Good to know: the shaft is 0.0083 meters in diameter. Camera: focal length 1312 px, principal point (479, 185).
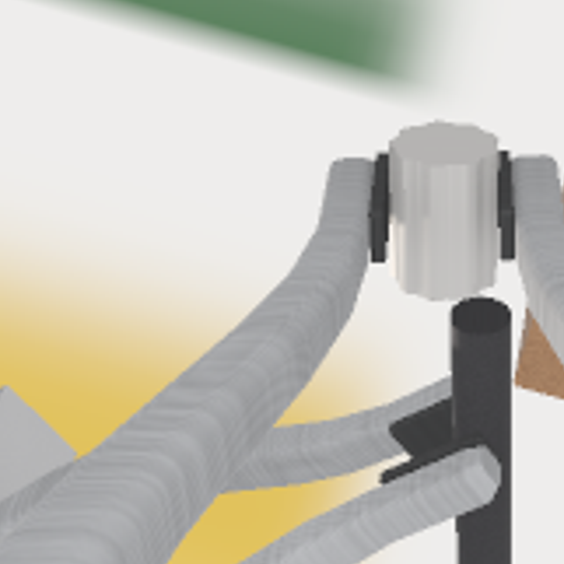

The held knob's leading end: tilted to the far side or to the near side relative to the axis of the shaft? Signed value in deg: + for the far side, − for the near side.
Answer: -7

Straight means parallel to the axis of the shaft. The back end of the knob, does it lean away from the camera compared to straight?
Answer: Yes

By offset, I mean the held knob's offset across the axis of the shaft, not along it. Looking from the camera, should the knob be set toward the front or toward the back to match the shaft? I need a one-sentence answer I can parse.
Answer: It should be set toward the front.

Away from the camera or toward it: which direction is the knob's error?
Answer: Away from the camera.
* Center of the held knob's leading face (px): (444, 275)
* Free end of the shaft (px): (480, 315)
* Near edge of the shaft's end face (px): (481, 335)
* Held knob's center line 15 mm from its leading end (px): (444, 172)
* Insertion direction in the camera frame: [0.01, 0.85, 0.53]
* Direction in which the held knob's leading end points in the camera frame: [-0.01, 0.90, 0.43]

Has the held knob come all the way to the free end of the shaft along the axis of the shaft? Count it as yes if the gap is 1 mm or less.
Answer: No
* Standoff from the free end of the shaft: 4.9 mm
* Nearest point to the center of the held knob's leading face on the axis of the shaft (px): (479, 285)
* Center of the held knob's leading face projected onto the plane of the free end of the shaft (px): (445, 305)
